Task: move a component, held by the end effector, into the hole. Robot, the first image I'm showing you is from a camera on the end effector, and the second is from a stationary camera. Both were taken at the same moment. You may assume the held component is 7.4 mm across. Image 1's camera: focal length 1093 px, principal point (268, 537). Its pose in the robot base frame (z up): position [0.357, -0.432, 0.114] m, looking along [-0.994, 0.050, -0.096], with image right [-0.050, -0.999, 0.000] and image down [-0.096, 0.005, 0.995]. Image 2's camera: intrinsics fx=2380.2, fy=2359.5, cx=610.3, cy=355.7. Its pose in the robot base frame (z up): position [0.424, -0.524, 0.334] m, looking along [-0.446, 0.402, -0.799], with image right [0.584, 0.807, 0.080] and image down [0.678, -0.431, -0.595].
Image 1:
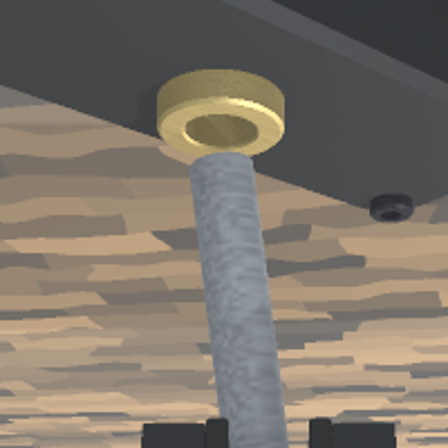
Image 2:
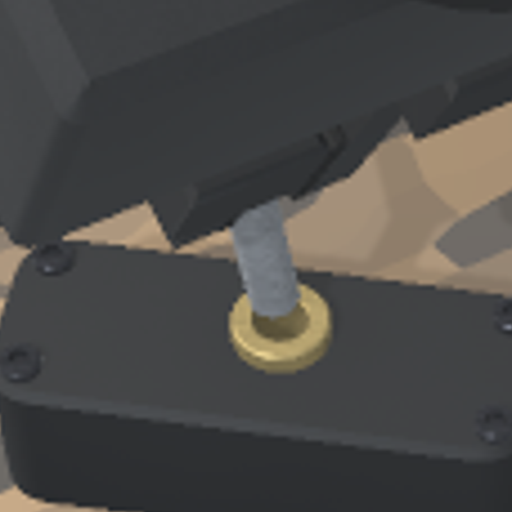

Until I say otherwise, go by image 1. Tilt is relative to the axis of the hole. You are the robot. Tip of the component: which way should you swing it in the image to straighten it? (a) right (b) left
a
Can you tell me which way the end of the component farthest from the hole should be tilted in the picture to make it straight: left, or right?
Left
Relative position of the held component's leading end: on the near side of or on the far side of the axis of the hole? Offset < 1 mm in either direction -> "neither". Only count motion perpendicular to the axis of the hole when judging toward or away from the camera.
Far side
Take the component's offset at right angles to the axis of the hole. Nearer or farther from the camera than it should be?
farther
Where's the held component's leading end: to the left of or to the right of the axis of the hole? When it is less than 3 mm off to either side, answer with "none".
none
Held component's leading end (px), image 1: (221, 166)
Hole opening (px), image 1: (220, 132)
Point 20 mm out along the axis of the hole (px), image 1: (219, 302)
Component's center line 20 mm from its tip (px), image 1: (242, 333)
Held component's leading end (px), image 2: (274, 296)
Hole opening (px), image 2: (280, 318)
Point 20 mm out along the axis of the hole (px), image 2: (276, 231)
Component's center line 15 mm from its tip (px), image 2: (259, 236)
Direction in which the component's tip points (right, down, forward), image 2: [0.03, 0.54, 0.84]
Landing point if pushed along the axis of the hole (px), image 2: (275, 310)
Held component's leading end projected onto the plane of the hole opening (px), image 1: (221, 139)
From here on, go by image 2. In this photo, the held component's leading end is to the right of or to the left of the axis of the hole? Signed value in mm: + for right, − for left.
-0.7
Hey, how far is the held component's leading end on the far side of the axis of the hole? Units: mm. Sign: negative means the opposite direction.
1.6
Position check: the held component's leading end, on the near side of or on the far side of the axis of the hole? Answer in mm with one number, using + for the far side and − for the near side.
1.6
